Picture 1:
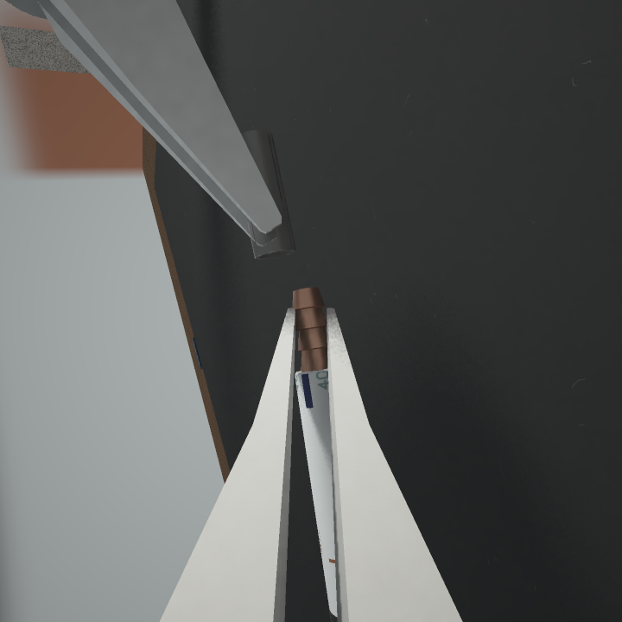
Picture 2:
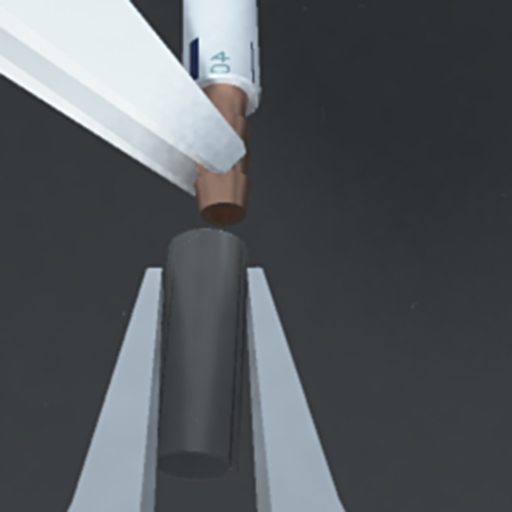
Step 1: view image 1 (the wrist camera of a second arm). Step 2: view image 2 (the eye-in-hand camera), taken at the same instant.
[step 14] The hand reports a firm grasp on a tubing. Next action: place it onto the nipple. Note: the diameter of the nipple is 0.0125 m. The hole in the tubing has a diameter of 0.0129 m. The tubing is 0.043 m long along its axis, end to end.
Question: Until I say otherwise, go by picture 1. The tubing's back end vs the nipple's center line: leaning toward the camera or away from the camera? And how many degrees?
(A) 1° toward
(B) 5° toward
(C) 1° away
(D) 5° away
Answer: B

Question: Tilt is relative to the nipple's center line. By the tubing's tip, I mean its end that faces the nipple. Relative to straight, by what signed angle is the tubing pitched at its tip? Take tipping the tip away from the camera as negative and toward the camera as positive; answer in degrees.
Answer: -5°

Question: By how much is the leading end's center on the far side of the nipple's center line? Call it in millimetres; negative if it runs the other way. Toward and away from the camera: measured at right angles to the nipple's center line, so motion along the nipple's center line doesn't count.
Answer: -4.7

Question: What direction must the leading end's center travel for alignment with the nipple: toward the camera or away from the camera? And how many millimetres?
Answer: Away, 4.7 mm

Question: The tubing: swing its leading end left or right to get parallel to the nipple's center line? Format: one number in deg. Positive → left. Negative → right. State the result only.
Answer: 3

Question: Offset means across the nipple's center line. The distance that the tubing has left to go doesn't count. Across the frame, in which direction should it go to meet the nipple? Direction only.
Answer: right

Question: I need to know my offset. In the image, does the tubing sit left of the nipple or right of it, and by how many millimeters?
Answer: Left of it, 9.1 mm
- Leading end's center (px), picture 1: (275, 254)
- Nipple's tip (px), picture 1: (305, 289)
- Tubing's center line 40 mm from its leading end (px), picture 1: (253, 148)
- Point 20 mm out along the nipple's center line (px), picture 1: (297, 238)
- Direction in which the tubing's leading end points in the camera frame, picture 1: [0.20, 0.98, 0.00]
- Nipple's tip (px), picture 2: (223, 214)
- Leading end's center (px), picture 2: (208, 250)
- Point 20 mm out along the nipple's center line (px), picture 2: (224, 300)
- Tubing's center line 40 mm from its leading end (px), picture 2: (193, 448)
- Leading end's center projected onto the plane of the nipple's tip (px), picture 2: (208, 189)
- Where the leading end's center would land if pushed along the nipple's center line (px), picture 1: (281, 291)
